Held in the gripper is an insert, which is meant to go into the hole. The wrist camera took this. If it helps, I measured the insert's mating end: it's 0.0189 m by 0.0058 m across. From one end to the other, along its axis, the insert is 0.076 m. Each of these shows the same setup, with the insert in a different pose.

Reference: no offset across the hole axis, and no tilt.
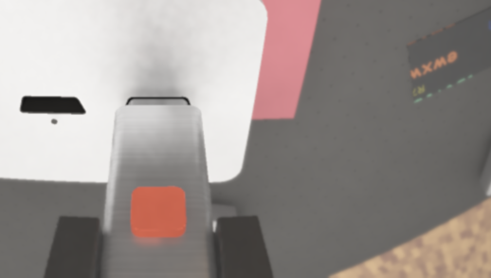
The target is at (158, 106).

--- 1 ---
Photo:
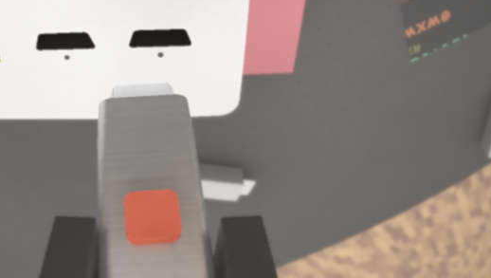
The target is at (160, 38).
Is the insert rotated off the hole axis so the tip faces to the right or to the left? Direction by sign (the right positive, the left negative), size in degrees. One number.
-4
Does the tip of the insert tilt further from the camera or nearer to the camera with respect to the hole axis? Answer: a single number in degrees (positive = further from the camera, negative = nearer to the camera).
-6
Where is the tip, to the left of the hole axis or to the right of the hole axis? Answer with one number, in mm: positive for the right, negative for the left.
-5.0
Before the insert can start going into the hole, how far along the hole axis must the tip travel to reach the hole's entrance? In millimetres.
23.9 mm

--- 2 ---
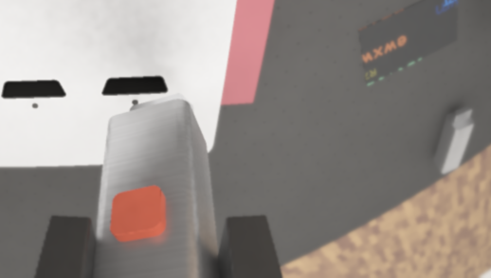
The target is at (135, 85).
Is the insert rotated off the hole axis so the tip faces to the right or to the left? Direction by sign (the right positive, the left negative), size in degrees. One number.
7
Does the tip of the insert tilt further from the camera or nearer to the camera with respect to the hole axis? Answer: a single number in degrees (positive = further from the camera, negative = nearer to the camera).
1
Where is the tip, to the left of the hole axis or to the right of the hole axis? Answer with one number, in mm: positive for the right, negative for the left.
5.7
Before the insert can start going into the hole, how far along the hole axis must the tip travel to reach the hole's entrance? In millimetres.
9.7 mm

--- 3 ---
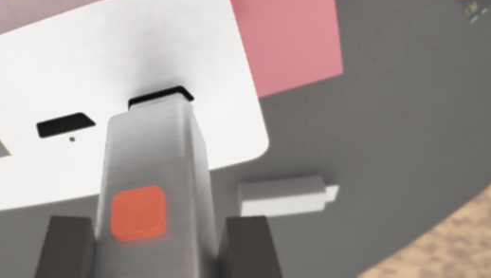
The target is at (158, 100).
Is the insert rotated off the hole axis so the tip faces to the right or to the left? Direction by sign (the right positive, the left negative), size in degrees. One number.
0
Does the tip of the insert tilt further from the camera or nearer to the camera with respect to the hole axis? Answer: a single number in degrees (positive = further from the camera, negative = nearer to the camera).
0
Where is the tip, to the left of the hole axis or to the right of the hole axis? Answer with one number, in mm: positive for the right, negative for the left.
-0.1
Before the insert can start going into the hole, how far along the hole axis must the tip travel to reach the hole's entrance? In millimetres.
2.4 mm

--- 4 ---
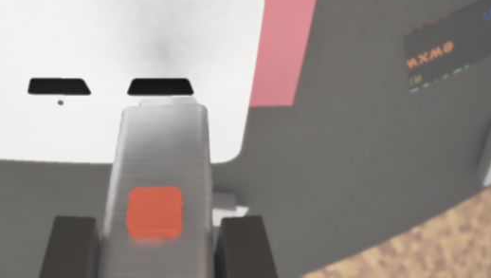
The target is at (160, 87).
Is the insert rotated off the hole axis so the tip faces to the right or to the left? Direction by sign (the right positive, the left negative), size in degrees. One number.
3
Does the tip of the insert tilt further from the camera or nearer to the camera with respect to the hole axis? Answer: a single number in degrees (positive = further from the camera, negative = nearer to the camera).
0
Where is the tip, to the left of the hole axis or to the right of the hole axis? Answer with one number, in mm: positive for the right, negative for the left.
2.2
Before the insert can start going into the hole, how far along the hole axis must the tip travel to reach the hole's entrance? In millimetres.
7.9 mm

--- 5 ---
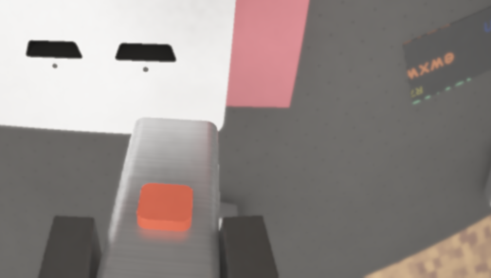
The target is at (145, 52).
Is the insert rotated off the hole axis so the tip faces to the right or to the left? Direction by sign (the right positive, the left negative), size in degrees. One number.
2
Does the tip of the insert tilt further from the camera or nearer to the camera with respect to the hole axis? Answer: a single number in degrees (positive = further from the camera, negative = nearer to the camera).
5
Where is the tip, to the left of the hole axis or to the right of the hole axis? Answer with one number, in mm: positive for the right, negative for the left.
11.8
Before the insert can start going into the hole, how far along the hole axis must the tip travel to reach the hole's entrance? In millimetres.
22.6 mm

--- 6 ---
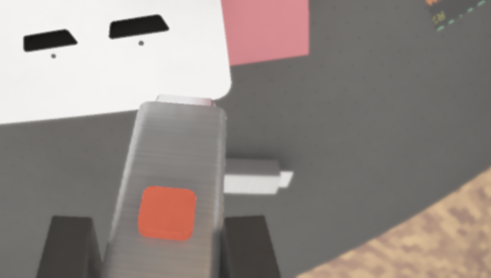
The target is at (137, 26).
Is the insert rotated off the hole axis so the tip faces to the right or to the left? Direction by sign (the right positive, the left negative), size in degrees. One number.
6
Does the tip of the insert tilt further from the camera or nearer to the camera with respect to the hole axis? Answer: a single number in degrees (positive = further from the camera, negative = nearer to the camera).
-2
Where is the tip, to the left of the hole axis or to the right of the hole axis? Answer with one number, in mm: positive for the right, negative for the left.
15.2
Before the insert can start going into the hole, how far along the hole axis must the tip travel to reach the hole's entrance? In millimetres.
26.9 mm

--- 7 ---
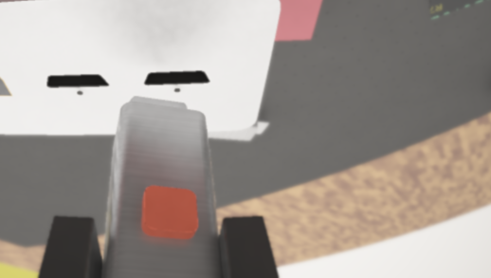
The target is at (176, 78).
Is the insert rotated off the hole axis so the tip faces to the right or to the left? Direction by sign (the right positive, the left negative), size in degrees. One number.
-1
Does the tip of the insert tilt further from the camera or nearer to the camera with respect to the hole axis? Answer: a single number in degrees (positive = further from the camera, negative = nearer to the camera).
17
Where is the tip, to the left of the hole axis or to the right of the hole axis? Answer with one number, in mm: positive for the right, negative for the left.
-5.4
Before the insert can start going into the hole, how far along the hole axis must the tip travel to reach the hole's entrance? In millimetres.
10.7 mm
